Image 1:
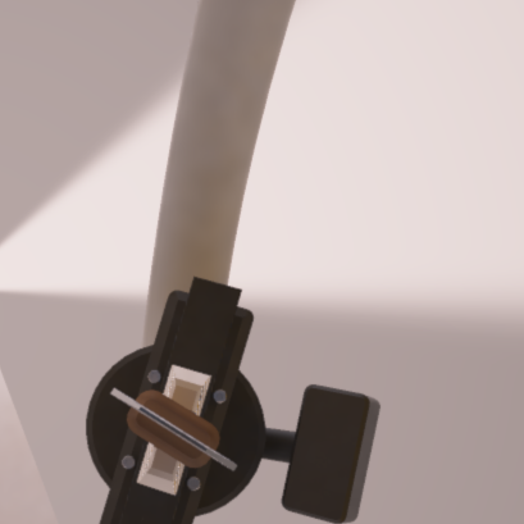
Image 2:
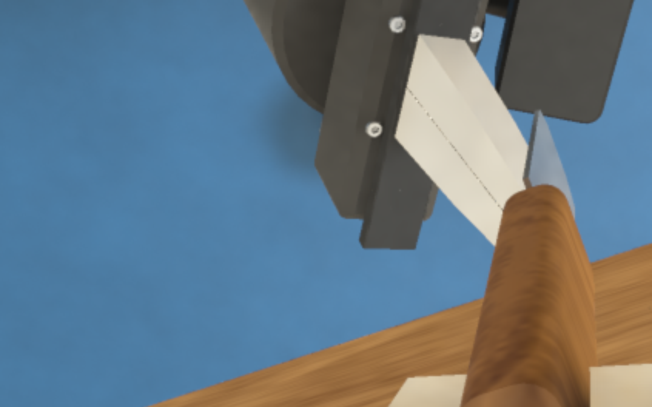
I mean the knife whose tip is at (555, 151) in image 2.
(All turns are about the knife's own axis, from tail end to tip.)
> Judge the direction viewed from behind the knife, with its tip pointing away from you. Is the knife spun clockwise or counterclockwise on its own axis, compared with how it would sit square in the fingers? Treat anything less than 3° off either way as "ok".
counterclockwise
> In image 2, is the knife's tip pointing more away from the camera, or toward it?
away
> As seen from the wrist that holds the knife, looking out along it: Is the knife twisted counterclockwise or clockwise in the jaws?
counterclockwise
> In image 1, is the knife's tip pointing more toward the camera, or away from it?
toward
